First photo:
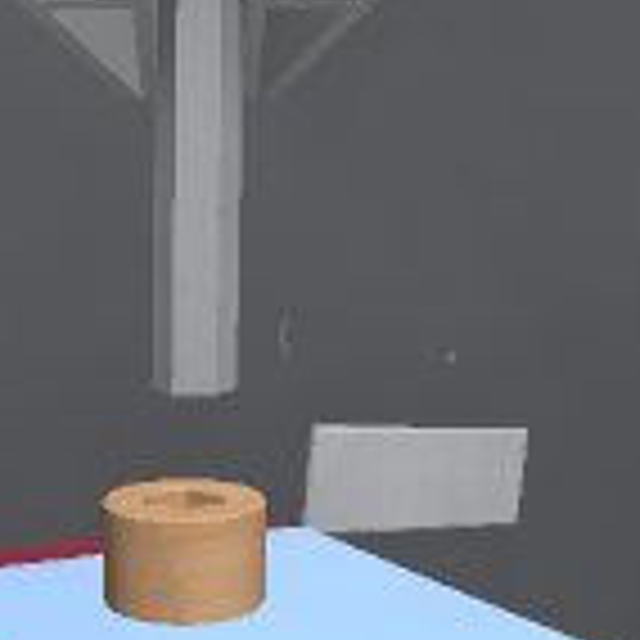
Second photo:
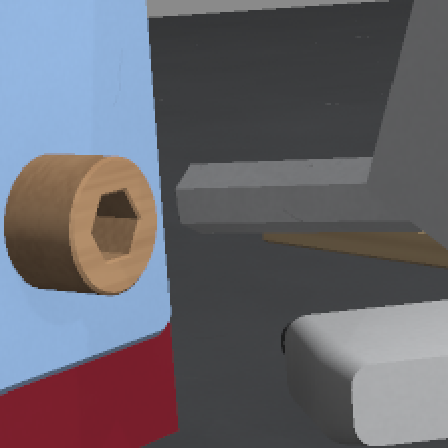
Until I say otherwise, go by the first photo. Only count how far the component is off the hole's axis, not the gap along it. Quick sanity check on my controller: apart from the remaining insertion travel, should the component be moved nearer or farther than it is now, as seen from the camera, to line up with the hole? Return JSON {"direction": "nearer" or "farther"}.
{"direction": "farther"}
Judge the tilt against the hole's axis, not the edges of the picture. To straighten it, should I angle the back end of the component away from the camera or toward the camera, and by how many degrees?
Away from the camera, 3 degrees
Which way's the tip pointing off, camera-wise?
Away from the camera.
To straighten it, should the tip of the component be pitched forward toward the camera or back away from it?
The tip should be pitched forward toward the camera.
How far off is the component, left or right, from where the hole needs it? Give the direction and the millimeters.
1.1 mm right
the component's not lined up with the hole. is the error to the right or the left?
to the right
